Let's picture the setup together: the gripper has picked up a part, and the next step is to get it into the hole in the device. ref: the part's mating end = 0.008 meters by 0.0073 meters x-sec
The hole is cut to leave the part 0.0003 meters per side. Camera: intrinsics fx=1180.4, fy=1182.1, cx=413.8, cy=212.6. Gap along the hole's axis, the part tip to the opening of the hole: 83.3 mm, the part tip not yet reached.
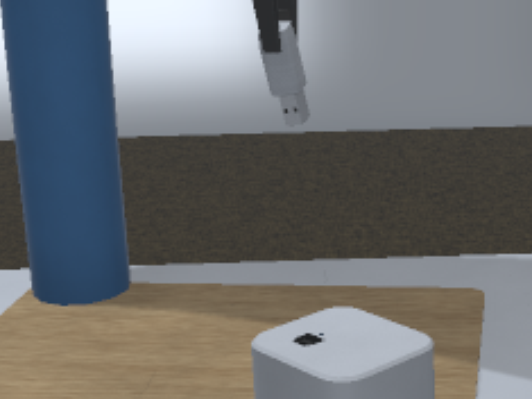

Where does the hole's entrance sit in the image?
(307, 340)

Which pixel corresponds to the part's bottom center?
(296, 121)

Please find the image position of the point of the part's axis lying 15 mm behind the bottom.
(287, 81)

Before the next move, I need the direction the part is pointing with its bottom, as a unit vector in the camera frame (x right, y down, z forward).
[0.18, 0.87, 0.45]

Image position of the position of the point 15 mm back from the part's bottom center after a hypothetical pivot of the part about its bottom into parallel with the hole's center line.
(294, 79)

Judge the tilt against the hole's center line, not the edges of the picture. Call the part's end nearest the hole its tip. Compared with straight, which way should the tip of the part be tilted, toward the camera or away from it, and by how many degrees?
Toward the camera, 9°

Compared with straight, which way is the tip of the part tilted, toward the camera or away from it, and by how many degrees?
Away from the camera, 9°

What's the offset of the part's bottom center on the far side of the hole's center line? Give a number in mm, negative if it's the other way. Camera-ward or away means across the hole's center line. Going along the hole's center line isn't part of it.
0.3

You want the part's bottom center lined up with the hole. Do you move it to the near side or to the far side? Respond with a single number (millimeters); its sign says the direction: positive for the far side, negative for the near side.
-0.3

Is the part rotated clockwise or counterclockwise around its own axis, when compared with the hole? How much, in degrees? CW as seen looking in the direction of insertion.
Unclear from this view: probably between 10° counterclockwise and 57° counterclockwise. A closer look or another angle would help.

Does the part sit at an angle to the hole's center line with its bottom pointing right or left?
right
